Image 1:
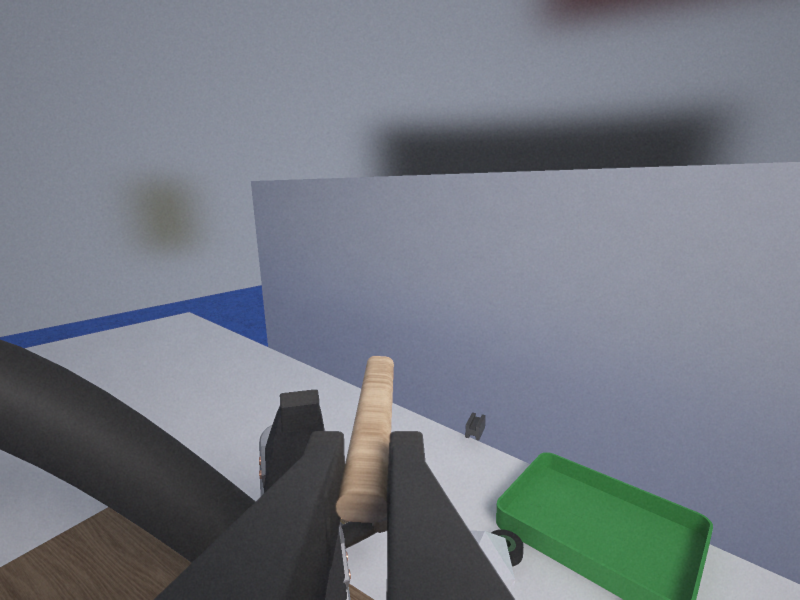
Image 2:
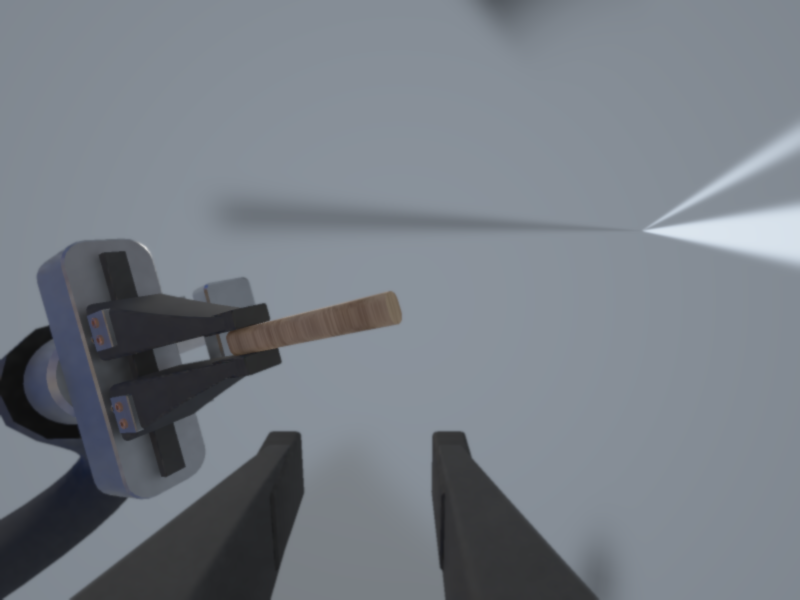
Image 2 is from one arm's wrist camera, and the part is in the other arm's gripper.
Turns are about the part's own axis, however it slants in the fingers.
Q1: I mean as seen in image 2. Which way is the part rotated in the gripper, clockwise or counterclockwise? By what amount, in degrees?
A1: 4° counterclockwise
